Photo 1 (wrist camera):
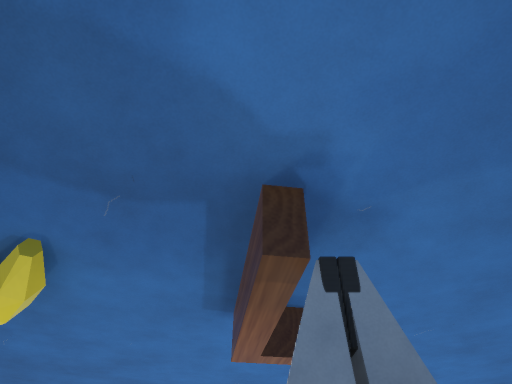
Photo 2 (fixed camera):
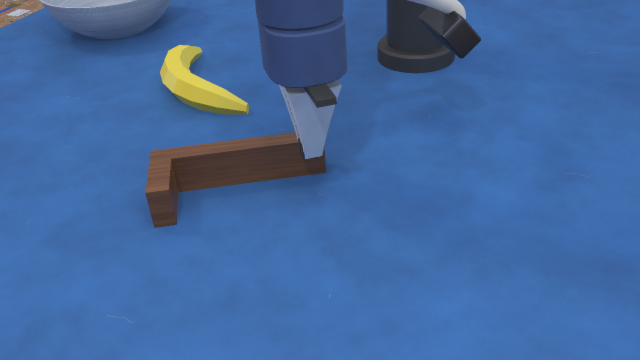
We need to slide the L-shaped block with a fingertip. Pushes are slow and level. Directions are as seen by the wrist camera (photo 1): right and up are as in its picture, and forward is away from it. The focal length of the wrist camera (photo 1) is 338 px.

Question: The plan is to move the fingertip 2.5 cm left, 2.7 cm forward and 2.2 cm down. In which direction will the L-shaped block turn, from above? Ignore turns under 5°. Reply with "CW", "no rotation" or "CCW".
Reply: CCW
